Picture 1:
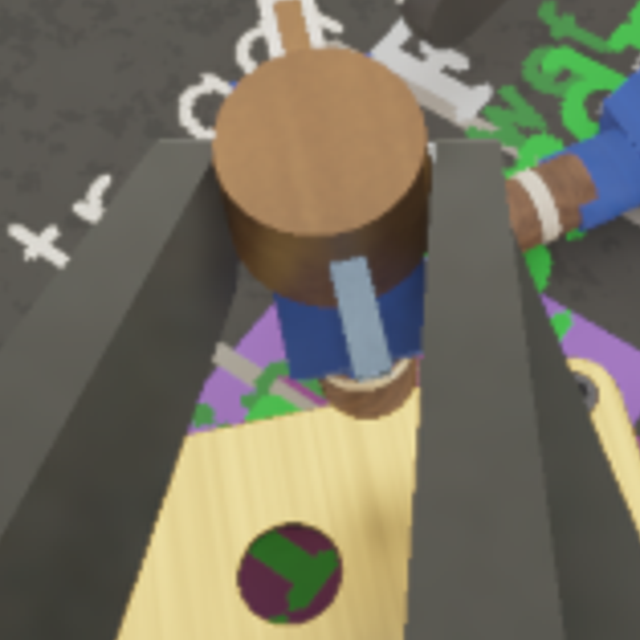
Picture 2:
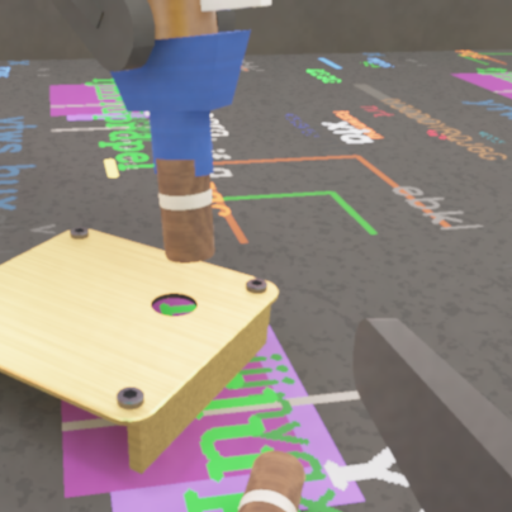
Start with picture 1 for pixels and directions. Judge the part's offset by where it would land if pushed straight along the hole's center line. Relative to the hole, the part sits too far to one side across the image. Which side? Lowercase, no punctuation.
right

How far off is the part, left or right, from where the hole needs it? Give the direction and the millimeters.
11 mm right

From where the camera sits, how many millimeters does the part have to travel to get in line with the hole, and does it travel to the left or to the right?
11 mm, to the left

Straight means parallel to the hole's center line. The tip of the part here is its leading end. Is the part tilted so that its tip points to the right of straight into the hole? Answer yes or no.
yes

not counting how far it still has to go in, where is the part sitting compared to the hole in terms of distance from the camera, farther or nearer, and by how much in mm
farther, 11 mm

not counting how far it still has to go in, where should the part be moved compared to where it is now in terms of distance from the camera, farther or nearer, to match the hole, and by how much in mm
nearer, 11 mm

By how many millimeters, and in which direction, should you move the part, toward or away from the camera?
11 mm toward the camera

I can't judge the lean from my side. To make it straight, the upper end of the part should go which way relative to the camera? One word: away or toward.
away
